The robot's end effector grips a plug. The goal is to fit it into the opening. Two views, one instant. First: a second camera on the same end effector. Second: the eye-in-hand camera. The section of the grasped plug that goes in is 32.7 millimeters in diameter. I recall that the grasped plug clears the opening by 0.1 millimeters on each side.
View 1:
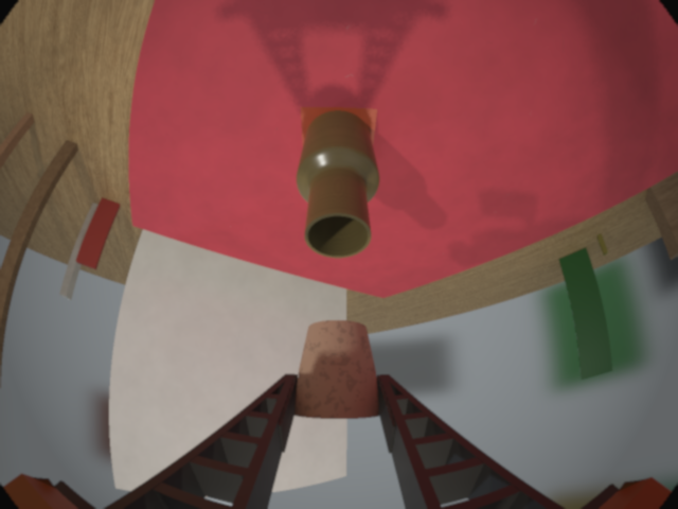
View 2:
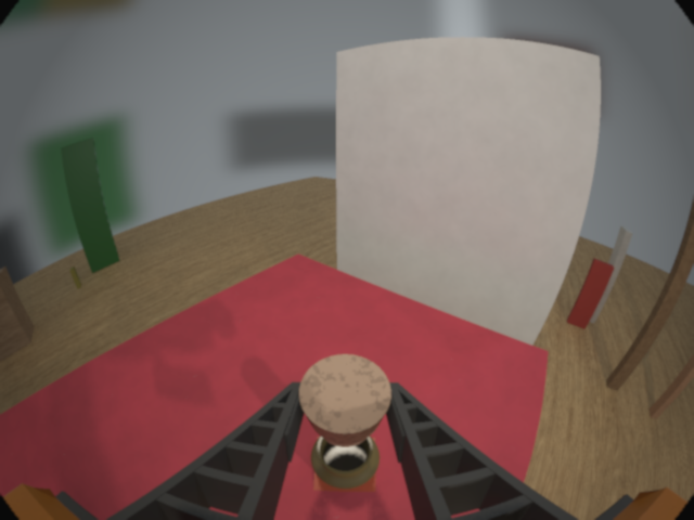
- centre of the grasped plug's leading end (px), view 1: (337, 329)
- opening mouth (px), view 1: (337, 237)
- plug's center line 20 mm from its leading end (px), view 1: (337, 373)
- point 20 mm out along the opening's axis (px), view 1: (337, 268)
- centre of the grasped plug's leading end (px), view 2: (344, 423)
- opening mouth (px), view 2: (344, 448)
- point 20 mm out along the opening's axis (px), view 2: (344, 443)
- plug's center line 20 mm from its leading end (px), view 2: (345, 409)
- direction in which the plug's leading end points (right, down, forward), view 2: [-0.01, 0.82, 0.58]
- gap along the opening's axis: 50 mm
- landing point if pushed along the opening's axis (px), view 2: (345, 441)
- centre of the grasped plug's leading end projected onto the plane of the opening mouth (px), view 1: (337, 244)
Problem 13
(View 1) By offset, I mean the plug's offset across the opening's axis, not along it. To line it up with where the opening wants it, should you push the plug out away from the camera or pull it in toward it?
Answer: Pull in
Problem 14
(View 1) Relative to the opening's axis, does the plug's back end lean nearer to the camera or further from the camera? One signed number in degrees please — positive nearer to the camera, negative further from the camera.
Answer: -4.0
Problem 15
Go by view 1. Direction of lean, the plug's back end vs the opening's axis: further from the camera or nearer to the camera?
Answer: further
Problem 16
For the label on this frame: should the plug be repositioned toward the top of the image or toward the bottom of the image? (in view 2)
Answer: Bottom
